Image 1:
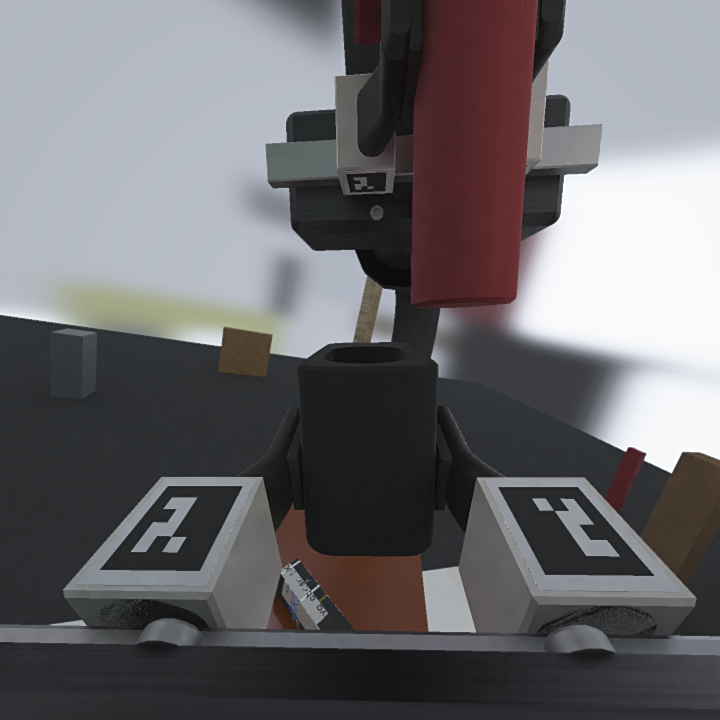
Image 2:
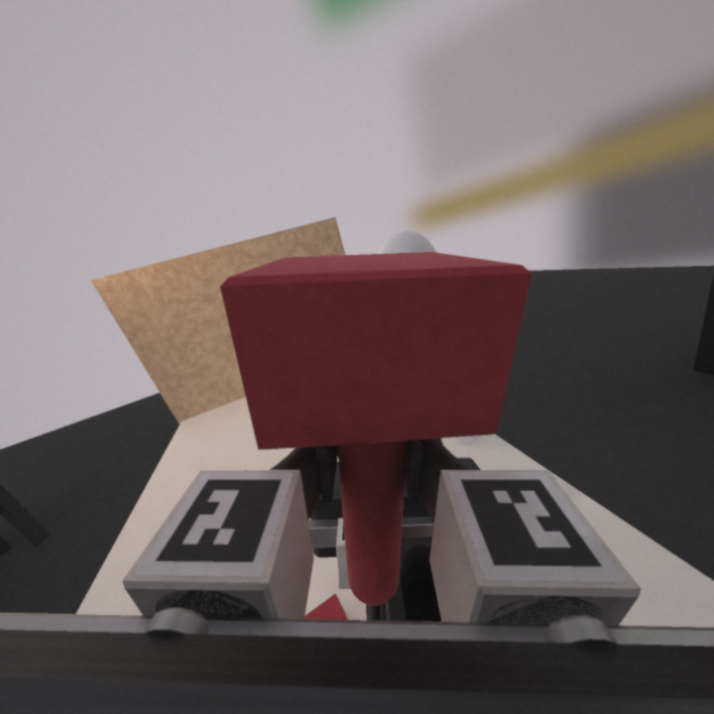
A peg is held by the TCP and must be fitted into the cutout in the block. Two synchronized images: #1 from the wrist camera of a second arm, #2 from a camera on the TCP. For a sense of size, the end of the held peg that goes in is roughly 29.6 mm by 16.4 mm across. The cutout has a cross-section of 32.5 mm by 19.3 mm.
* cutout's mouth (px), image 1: (365, 352)
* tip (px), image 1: (455, 305)
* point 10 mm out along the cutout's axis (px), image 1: (365, 313)
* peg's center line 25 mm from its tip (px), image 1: (460, 181)
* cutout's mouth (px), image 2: (431, 596)
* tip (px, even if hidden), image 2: (371, 553)
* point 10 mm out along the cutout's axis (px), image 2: (434, 578)
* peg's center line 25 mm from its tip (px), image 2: (370, 502)
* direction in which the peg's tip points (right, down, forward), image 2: [0.03, 0.91, 0.40]
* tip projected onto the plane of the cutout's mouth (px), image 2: (371, 572)
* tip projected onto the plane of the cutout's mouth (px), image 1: (453, 356)
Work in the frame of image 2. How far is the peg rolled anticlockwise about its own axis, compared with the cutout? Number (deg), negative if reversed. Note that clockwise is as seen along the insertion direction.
+2.8
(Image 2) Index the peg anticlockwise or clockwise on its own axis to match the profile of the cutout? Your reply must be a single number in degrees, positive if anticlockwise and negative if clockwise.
-2.8
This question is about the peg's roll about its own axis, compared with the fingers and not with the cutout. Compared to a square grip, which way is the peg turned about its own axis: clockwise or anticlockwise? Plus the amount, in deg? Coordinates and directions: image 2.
anticlockwise, 5.0°
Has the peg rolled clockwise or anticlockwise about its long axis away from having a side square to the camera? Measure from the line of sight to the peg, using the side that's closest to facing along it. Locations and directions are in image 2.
anticlockwise
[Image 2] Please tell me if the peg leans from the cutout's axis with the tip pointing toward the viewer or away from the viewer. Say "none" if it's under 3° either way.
none
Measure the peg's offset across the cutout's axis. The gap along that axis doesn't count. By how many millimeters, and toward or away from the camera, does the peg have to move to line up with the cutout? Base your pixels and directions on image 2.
3.0 mm toward the camera.
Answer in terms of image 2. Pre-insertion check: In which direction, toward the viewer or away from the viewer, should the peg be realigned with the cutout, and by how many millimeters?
Toward the viewer, 3.0 mm
